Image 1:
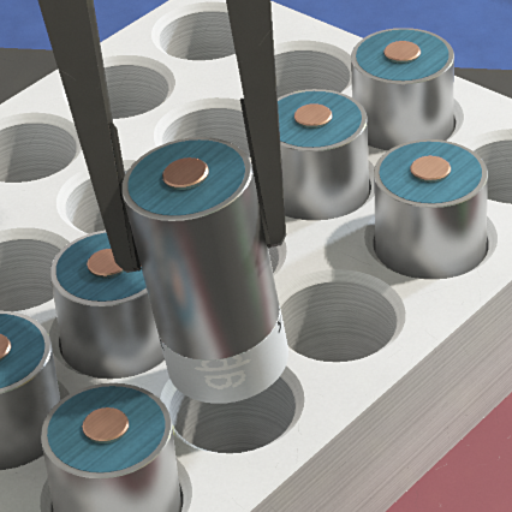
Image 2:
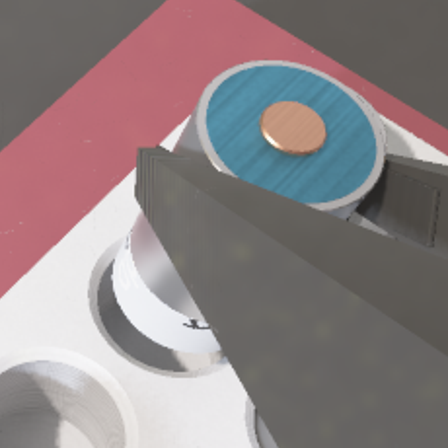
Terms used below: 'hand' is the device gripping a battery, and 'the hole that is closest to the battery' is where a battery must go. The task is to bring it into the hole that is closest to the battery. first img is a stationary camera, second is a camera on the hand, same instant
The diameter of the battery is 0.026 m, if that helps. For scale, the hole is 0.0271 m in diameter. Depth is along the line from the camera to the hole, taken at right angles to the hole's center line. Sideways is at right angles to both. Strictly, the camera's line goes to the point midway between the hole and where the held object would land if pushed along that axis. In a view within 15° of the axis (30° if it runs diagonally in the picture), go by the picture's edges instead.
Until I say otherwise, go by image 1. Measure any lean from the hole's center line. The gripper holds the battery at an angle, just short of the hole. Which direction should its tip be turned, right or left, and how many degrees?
Left, 6 degrees

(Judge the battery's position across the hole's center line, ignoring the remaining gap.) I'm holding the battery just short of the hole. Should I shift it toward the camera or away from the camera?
I should shift it toward the camera.

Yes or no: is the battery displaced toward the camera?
No

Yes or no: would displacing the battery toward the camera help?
Yes
